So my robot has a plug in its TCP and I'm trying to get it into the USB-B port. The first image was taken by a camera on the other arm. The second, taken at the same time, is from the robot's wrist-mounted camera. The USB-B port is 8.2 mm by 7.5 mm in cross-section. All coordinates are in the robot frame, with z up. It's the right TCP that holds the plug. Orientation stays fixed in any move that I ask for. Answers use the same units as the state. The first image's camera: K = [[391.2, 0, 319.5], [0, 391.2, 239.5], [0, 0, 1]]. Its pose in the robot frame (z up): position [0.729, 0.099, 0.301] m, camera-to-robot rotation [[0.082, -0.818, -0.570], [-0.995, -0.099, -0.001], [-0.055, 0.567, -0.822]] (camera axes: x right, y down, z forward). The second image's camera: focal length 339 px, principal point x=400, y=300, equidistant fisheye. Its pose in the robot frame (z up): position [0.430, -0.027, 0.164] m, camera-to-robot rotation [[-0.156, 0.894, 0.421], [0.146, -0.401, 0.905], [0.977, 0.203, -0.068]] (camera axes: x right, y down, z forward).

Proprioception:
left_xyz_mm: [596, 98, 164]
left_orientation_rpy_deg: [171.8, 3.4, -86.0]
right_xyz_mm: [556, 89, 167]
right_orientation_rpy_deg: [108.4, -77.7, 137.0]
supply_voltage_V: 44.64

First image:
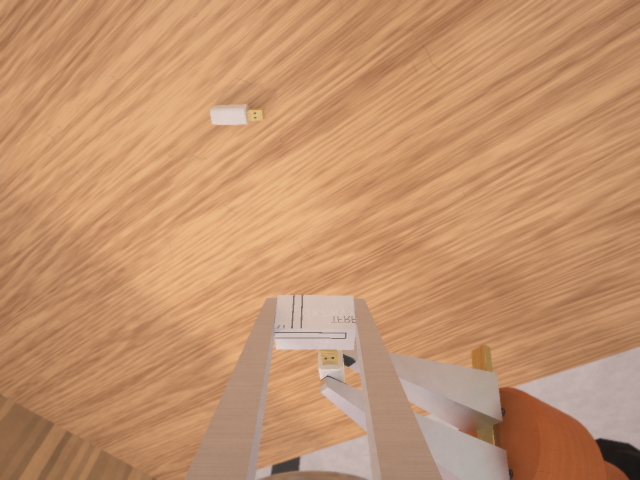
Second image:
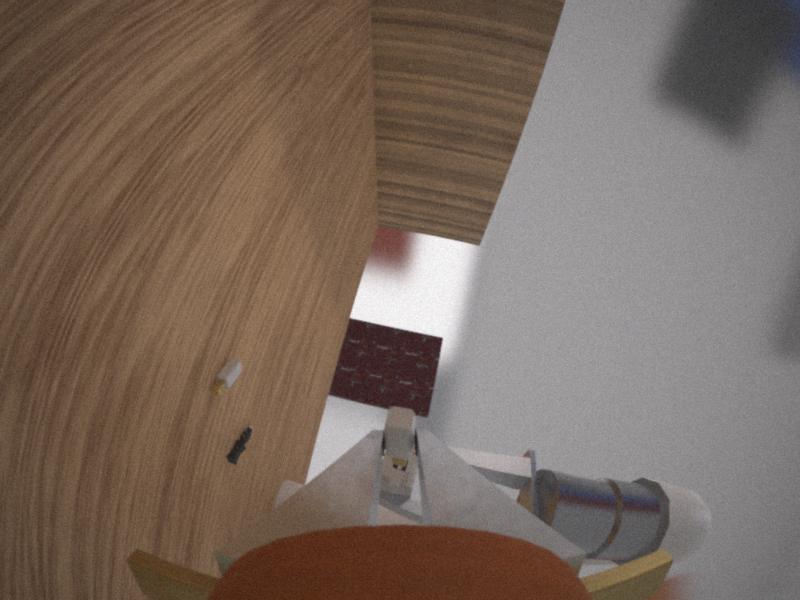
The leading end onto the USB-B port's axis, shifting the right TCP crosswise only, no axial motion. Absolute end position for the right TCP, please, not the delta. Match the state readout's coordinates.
[556, 92, 167]
